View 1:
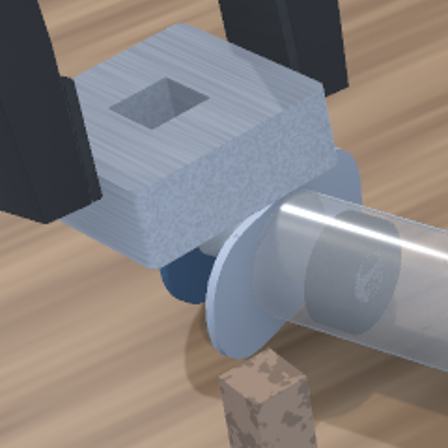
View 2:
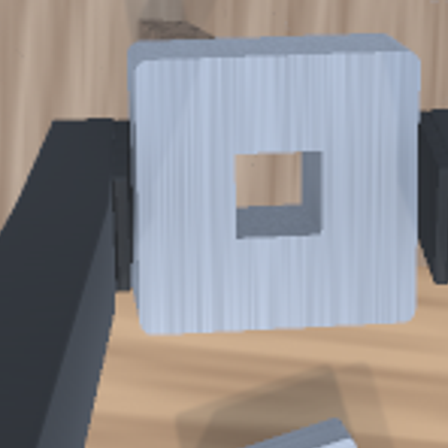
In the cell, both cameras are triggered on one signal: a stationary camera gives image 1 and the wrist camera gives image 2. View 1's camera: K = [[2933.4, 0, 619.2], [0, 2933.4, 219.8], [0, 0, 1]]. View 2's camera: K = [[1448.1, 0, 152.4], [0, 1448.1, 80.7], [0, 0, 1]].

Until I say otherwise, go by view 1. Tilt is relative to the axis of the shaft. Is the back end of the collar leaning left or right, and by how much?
Left, 3°
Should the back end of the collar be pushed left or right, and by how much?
Right, 3°
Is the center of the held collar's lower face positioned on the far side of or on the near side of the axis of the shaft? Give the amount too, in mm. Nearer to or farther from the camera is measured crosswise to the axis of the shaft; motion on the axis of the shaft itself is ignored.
far side, 4 mm
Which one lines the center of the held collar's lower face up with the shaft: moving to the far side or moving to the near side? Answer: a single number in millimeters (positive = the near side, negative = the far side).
4
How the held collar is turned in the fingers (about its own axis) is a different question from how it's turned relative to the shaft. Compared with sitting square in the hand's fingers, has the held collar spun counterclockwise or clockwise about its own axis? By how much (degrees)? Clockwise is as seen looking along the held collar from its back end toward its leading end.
clockwise, 1°
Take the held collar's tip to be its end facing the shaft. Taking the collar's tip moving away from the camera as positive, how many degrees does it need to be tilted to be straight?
5°
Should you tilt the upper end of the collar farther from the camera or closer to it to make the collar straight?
closer
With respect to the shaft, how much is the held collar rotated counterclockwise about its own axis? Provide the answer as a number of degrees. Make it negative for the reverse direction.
3
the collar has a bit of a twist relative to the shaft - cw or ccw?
ccw
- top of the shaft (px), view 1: (262, 376)
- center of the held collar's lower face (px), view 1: (177, 180)
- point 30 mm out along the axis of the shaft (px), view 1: (232, 183)
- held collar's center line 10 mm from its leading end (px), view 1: (160, 109)
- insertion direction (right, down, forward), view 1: [0.05, 0.80, 0.60]
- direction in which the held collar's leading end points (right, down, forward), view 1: [0.12, 0.84, 0.53]
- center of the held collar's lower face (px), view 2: (261, 166)
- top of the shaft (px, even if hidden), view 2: (201, 77)
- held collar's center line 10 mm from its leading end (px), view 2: (277, 192)
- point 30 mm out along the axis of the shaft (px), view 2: (234, 104)
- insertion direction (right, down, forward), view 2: [-0.09, -0.10, 0.99]
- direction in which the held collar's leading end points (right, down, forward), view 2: [-0.09, -0.20, 0.98]
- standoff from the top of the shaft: 29 mm
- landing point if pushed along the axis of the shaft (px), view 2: (225, 131)
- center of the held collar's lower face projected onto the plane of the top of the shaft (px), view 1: (208, 364)
